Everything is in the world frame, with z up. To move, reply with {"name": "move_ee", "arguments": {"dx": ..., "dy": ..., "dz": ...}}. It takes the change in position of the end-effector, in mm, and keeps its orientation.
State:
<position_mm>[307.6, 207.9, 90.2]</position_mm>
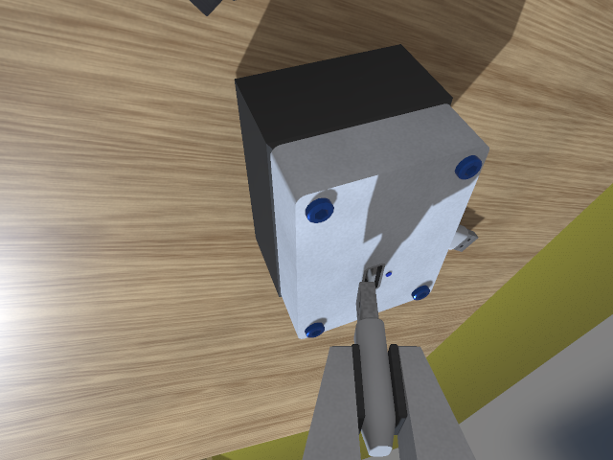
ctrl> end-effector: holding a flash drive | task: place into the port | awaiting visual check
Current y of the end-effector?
207.9 mm

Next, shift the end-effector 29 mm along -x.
{"name": "move_ee", "arguments": {"dx": -29.0, "dy": 0.0, "dz": 0.0}}
